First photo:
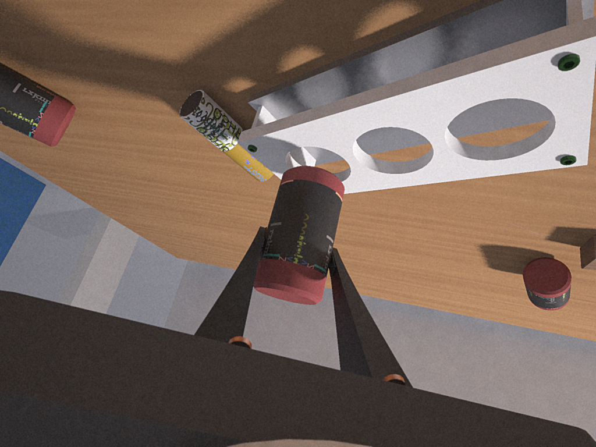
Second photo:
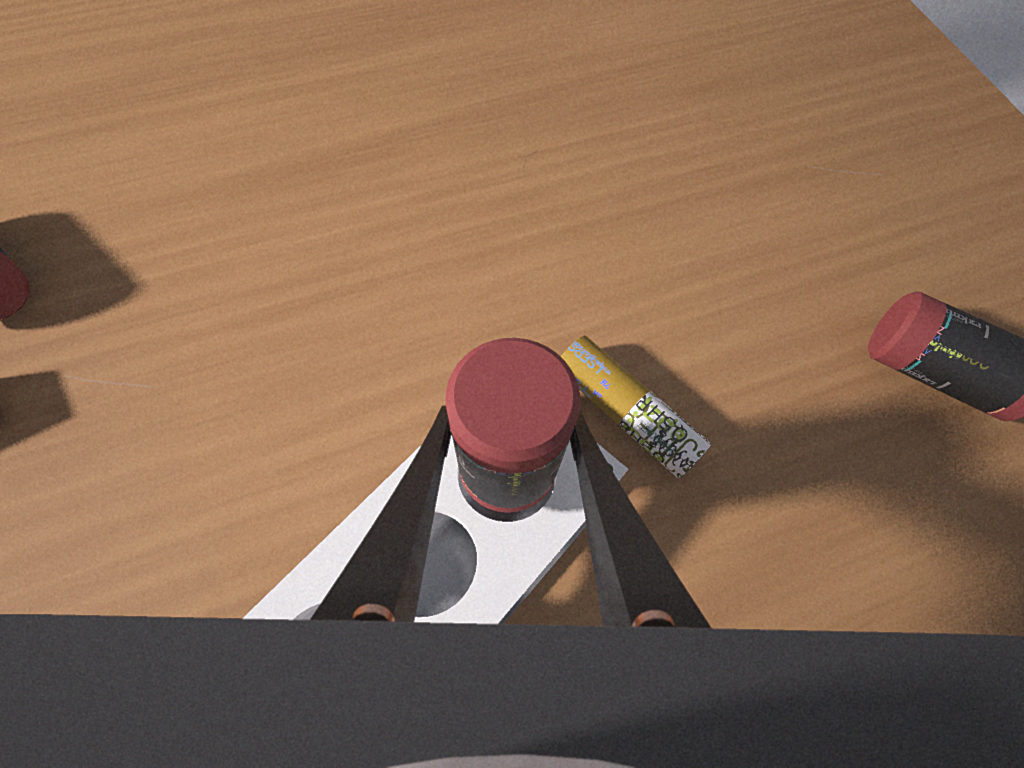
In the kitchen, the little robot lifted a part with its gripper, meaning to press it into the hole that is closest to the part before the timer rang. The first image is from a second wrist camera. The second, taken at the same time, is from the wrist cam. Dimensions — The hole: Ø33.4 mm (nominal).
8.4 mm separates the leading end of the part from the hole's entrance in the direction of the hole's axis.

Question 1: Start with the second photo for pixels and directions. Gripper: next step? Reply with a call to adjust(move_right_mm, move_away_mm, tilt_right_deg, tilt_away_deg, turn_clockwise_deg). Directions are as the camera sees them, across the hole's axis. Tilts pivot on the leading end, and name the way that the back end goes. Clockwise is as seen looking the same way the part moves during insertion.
adjust(-0.1, 0.1, 0, 0, 0)

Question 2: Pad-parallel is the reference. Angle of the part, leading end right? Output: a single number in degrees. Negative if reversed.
0
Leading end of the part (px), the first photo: [314, 181]
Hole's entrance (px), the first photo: [317, 166]
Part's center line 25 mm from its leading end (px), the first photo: [302, 227]
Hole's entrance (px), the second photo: [507, 472]
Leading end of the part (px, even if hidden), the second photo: [507, 465]
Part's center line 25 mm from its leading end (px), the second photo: [509, 439]
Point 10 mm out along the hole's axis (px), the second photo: [507, 463]
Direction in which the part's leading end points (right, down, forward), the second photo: [-0.04, 0.40, 0.91]
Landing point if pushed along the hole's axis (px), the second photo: [507, 472]
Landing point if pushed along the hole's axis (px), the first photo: [317, 166]
